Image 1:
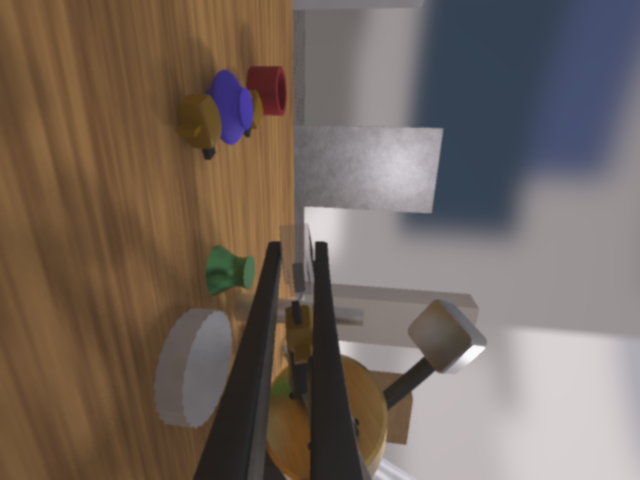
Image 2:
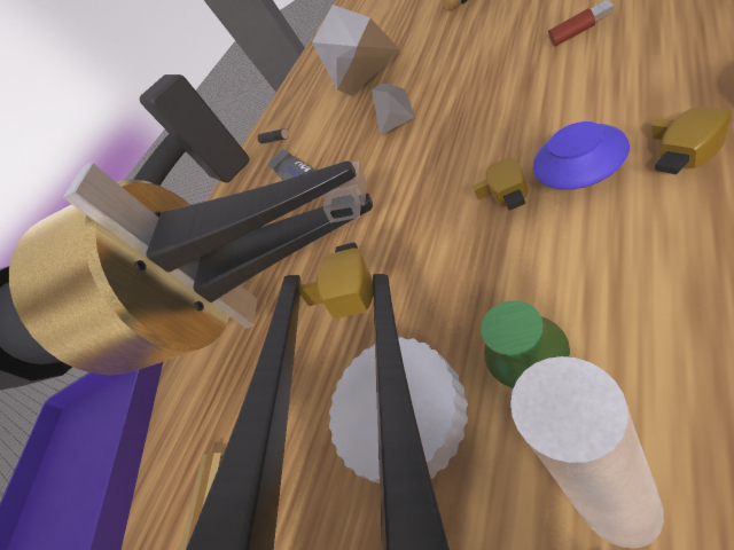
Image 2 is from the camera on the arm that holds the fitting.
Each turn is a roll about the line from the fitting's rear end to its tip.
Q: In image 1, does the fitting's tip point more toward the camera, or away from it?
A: toward

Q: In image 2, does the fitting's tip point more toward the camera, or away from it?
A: away

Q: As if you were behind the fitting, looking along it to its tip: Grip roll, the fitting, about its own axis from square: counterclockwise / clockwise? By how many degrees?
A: counterclockwise, 18°
